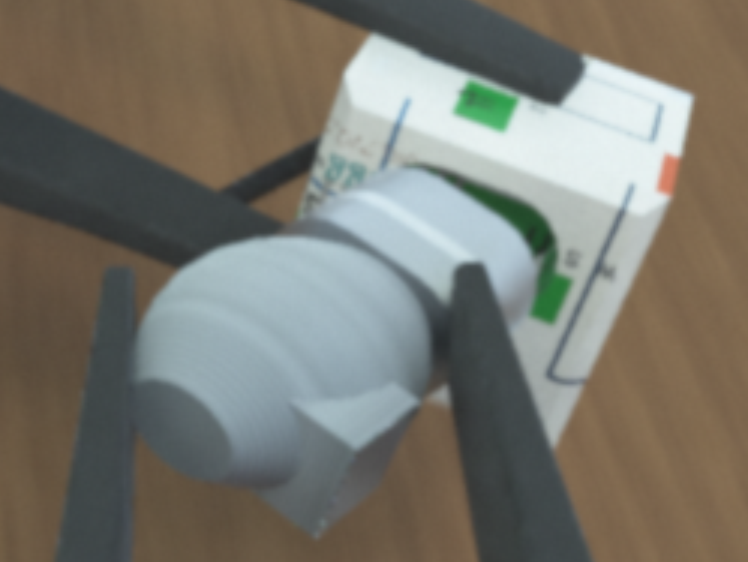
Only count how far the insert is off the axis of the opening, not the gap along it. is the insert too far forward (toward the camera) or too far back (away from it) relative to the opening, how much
too far forward, 5.7 mm
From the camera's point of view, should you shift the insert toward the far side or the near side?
The far side
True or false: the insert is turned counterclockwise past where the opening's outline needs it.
False
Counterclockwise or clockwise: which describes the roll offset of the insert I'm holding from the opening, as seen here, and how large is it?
Clockwise, 4°.
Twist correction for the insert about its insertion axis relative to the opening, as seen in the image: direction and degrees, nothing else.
counterclockwise 4°
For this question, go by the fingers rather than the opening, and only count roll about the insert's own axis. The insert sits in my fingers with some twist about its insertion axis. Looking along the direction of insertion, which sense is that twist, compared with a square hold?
Clockwise
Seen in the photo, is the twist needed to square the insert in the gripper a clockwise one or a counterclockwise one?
It's a counterclockwise twist.
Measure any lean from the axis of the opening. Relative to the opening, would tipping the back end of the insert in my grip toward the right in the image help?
Yes
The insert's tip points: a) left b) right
b
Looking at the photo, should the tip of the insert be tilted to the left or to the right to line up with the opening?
To the left.
